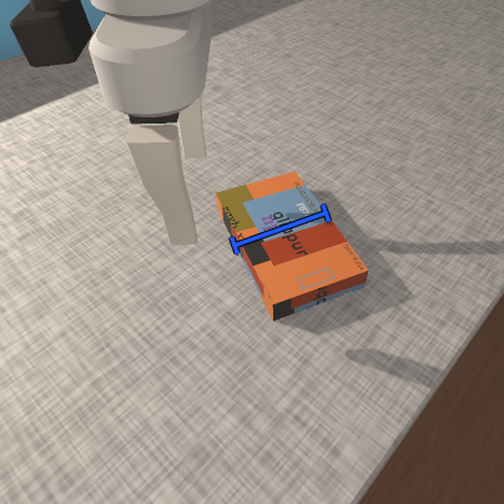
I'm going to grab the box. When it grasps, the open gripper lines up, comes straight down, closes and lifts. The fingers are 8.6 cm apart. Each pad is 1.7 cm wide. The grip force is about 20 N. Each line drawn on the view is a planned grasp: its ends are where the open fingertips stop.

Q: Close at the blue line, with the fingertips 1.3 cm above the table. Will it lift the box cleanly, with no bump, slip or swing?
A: Yes
